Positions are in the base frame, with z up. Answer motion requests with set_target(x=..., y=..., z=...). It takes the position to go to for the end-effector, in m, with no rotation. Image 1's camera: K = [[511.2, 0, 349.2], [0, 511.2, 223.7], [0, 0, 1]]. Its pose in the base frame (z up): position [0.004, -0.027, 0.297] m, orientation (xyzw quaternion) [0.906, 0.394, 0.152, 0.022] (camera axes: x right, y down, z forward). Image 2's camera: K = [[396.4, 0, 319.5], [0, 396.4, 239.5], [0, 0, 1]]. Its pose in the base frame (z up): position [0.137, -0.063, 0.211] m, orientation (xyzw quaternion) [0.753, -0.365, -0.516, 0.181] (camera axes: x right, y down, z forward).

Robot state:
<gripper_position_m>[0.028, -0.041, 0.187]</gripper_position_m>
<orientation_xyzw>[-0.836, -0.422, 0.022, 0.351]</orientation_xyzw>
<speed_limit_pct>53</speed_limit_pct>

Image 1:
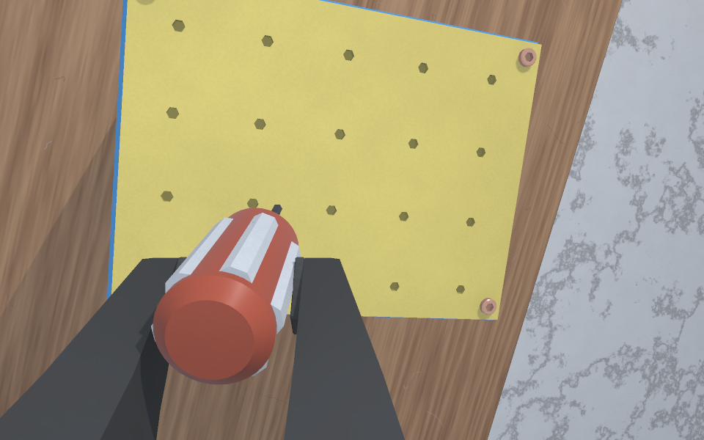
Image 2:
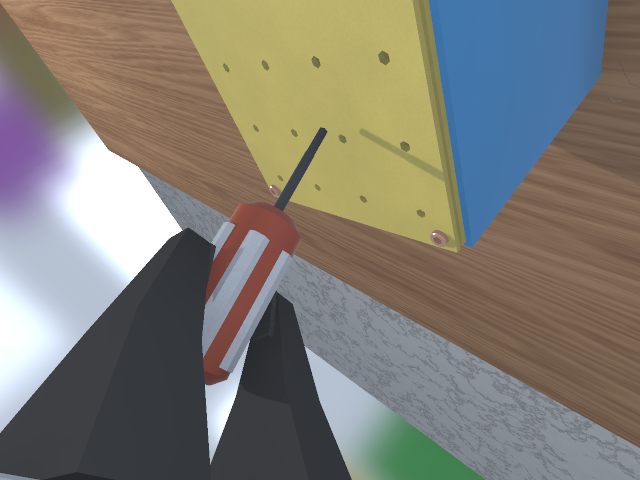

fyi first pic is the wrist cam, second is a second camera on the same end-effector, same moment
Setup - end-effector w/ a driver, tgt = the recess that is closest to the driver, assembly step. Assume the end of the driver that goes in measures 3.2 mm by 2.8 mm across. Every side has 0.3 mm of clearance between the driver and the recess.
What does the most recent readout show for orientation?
[-0.836, -0.422, 0.022, 0.351]
